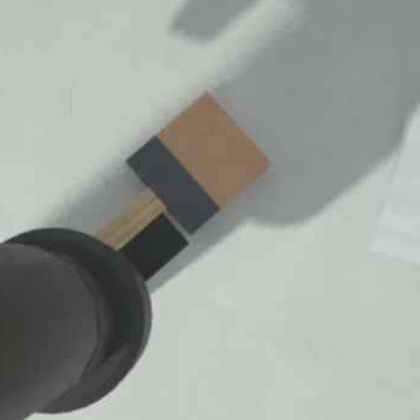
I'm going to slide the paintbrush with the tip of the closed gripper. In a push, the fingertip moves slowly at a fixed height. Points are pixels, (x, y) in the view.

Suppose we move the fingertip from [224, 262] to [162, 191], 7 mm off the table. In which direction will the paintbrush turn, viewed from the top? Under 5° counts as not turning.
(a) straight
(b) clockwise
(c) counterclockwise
a
